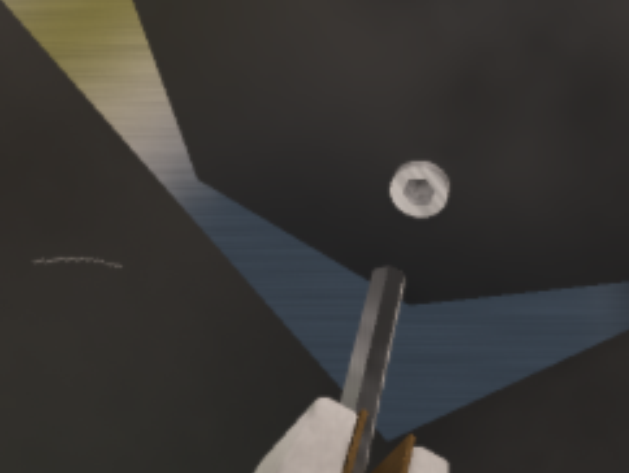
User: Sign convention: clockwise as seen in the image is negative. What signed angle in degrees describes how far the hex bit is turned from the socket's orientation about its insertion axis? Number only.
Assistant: 21

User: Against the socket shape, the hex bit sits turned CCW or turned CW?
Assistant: CCW

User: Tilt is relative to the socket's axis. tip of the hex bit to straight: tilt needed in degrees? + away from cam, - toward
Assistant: +12°

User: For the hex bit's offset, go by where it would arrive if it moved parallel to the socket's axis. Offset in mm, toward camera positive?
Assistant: -3 mm

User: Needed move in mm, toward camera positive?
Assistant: 3 mm

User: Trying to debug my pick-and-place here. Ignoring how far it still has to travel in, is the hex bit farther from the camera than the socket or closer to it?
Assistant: Farther

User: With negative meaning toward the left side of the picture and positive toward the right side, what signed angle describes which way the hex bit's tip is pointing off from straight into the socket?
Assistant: -6°
